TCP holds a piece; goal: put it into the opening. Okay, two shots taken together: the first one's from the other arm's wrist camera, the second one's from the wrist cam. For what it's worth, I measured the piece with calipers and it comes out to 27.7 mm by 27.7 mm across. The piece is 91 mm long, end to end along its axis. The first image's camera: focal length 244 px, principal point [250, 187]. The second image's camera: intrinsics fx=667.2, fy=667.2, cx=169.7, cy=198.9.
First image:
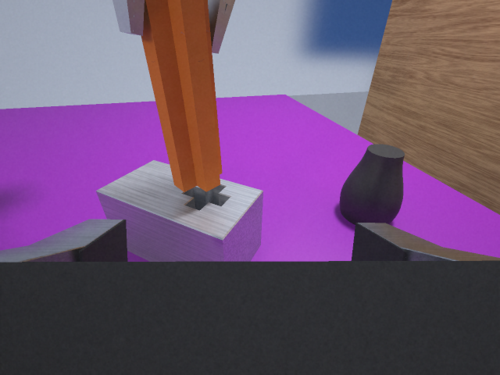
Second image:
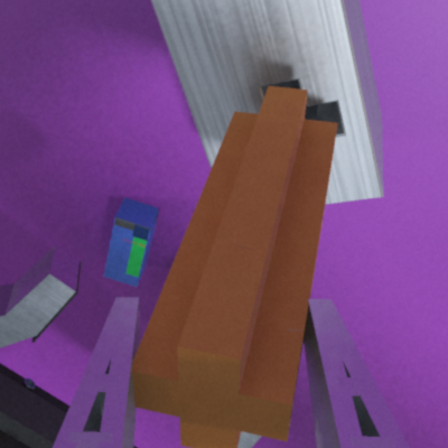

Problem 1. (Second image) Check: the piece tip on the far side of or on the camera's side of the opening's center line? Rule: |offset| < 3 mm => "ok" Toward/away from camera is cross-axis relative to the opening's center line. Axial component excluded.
Camera's side
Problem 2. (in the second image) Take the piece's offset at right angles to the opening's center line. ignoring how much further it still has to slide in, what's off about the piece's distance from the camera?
it's too close
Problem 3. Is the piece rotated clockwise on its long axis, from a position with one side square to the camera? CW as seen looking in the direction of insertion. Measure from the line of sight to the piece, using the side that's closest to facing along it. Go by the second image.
No
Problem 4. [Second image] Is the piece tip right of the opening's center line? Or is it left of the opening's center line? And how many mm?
1.6 mm left
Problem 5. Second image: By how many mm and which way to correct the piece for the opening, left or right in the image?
1.6 mm right
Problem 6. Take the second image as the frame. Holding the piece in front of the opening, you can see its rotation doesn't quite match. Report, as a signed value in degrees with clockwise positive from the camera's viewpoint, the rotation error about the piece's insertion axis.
+18 degrees
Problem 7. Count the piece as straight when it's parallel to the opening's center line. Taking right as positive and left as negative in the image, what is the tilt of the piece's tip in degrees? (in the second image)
2°
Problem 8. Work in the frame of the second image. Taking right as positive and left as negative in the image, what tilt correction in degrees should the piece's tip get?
-2°
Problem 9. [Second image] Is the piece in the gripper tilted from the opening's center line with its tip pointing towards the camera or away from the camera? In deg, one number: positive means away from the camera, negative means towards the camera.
-1
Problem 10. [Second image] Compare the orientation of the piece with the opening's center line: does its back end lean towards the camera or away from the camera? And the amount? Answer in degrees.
1 degree away
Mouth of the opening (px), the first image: [206, 194]
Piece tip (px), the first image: [199, 179]
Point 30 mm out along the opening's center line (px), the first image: [201, 149]
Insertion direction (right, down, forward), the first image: [-0.01, 0.84, 0.54]
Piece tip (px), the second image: [283, 133]
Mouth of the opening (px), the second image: [291, 127]
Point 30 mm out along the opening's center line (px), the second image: [279, 186]
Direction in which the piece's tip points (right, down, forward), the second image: [0.27, -0.59, 0.76]
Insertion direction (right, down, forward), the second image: [0.24, -0.59, 0.78]
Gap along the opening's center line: 10.3 mm
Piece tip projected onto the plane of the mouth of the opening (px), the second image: [287, 115]
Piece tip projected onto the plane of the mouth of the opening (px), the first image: [200, 193]
